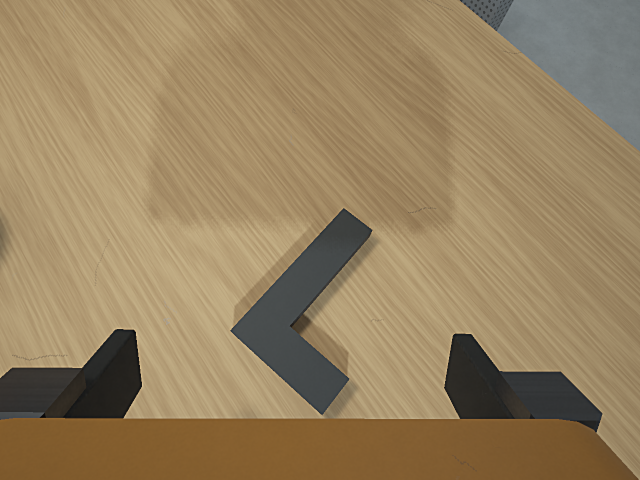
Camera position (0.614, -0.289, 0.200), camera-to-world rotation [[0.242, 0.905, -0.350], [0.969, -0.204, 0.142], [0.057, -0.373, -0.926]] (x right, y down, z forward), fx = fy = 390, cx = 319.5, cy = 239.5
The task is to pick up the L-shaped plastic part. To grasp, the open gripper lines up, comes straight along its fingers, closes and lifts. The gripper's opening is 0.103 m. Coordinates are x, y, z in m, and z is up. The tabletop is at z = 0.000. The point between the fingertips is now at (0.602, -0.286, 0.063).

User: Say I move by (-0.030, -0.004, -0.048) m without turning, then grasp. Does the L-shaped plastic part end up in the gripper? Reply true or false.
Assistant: false

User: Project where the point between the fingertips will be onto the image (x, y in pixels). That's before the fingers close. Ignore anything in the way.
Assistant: (274, 306)
